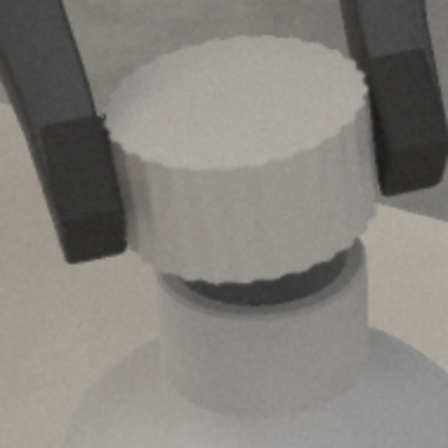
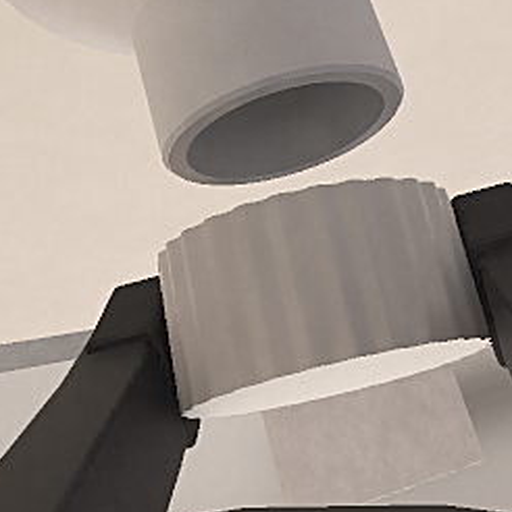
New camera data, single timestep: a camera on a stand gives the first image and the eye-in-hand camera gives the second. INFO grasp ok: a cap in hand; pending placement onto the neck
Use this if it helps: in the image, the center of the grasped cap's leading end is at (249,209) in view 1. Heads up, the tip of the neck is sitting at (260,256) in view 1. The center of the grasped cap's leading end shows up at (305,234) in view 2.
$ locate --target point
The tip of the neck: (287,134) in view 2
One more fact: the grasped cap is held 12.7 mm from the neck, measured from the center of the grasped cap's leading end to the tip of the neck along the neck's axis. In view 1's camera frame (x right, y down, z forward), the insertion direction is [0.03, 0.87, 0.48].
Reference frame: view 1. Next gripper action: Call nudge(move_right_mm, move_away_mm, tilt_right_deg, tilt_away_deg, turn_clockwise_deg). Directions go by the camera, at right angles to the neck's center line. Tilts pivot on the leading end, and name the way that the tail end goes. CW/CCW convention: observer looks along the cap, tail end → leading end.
nudge(1.3, 5.8, 4, 1, 0)

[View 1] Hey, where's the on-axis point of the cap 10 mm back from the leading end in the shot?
(242,154)

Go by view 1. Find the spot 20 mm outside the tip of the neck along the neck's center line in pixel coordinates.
(255,149)

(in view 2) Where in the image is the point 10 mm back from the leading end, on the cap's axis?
(321,305)

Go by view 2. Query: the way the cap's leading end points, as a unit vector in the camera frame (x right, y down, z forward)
[-0.22, -0.90, 0.38]

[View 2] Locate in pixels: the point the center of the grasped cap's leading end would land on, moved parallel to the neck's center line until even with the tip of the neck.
(279,152)

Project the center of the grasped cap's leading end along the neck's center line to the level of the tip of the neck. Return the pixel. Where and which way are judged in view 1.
(253,277)
